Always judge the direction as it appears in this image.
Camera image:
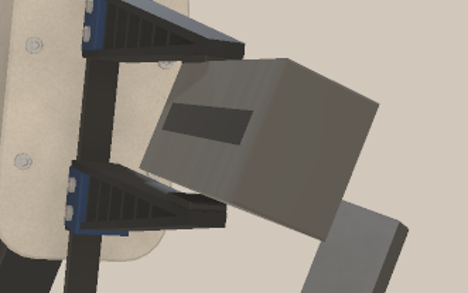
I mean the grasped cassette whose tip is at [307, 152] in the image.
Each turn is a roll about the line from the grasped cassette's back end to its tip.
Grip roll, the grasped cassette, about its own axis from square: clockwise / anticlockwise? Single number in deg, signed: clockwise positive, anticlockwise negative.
+17
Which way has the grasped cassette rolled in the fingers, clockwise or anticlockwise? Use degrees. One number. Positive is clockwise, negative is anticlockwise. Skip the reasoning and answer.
+17
